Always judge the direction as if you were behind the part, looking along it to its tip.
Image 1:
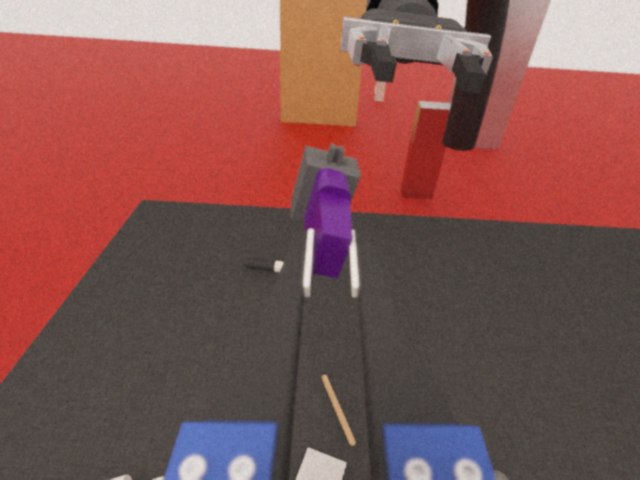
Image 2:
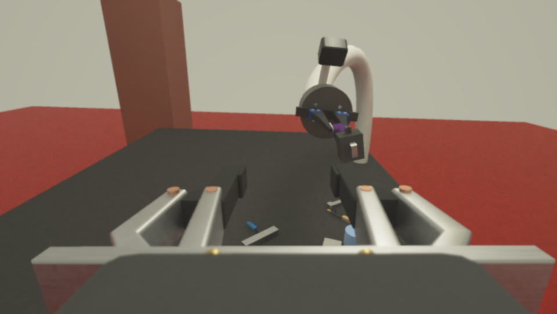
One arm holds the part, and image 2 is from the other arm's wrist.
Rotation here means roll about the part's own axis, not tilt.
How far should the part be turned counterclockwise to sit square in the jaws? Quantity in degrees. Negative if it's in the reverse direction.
16
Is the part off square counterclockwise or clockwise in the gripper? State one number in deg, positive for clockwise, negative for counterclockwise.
16
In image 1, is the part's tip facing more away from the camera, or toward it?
Away
